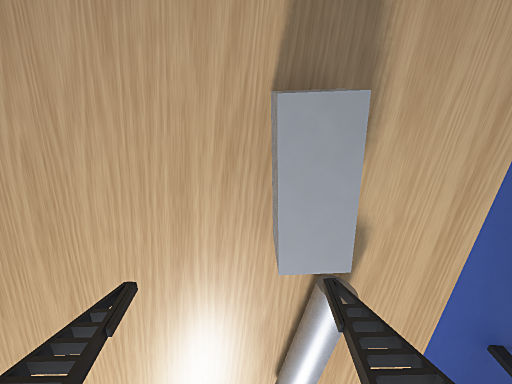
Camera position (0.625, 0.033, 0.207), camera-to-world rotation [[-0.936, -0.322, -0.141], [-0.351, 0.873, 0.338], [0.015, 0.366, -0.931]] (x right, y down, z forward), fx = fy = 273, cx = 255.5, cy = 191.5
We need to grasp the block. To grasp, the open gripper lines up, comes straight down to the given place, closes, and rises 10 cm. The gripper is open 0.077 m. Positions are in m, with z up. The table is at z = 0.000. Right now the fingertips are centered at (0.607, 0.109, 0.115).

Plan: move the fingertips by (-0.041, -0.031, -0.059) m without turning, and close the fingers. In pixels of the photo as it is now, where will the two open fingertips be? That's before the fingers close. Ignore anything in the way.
(254, 197) and (382, 195)

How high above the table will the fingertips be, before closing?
0.056 m

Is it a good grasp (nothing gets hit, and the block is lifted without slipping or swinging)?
No.

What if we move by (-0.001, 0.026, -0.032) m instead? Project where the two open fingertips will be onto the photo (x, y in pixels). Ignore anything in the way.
(152, 283) and (290, 280)

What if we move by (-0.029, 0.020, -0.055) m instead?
(209, 262) and (328, 260)
